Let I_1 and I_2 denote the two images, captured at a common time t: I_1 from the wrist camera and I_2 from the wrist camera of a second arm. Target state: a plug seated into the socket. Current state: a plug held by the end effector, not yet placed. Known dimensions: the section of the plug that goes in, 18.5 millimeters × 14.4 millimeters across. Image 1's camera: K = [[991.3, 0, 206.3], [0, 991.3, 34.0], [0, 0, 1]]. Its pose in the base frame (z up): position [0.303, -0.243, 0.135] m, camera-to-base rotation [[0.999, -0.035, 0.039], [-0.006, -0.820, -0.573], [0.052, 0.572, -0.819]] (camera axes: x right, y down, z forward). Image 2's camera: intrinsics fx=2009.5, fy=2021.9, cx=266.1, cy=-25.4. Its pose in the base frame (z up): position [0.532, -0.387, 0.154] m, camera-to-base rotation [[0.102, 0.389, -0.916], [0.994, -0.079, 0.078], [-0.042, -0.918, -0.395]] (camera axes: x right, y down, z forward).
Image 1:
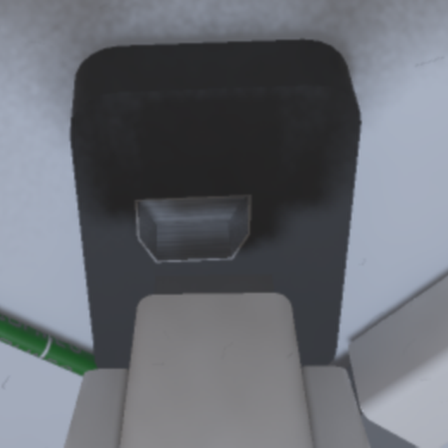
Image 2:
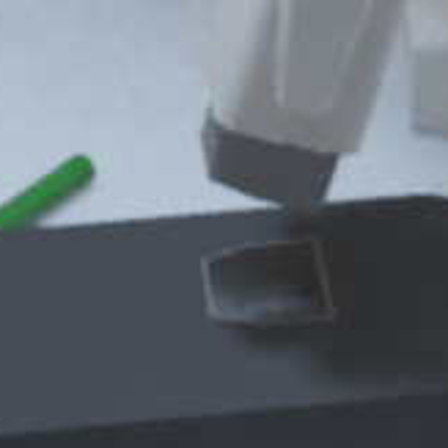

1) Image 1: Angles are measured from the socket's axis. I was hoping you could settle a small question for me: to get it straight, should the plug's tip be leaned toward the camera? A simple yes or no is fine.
Yes

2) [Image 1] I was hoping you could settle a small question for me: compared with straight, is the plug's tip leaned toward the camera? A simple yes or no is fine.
No
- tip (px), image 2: x=257, y=169

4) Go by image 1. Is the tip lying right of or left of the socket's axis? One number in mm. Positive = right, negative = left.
+2.5

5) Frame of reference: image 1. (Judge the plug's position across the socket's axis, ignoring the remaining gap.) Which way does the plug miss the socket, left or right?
right
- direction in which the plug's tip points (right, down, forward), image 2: [-0.28, 0.91, 0.30]
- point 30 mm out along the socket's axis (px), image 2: x=255, y=76
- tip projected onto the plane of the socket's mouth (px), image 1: x=208, y=231
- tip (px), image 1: x=214, y=314
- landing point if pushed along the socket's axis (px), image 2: x=263, y=293
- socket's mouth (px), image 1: x=193, y=229
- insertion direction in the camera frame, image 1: [-0.05, -0.57, 0.82]

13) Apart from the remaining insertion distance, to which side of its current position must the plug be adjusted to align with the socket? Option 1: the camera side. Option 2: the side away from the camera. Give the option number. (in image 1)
1
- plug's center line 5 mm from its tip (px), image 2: x=268, y=134

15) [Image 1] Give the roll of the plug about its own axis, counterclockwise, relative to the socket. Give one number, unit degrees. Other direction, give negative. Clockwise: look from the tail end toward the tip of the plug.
0

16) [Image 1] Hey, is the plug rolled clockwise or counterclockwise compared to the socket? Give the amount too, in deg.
0°
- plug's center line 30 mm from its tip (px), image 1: x=216, y=439

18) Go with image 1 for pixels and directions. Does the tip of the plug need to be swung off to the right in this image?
No.

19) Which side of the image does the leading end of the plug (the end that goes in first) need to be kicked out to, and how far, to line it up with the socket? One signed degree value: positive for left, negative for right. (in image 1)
2°
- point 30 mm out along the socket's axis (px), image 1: x=202, y=376
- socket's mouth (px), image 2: x=265, y=282
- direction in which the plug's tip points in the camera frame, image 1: [0.00, -0.27, 0.96]

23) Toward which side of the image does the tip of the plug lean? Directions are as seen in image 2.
Left
